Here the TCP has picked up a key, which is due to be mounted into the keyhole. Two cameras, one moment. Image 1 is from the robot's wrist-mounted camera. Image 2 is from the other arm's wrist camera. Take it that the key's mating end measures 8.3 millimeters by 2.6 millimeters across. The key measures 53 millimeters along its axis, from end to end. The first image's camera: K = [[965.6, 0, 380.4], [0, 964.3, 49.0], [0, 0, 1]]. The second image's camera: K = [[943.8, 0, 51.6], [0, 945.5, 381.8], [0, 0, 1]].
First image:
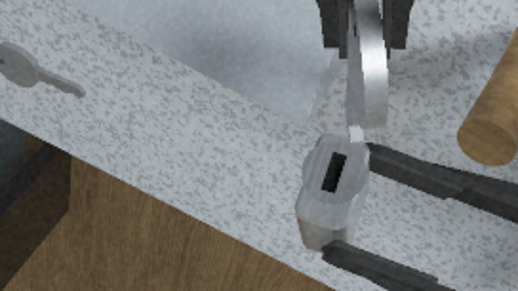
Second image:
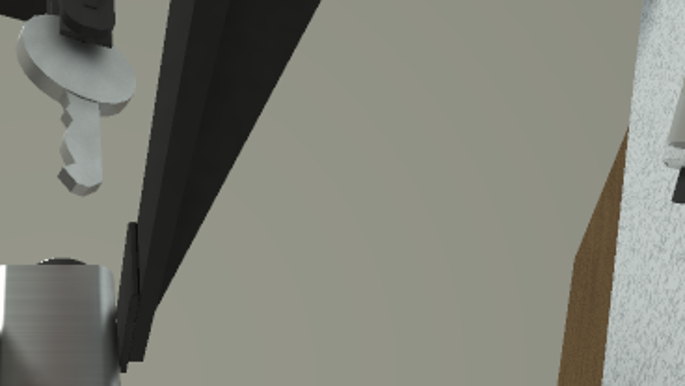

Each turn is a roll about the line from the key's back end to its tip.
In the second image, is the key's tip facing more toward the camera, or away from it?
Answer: Toward
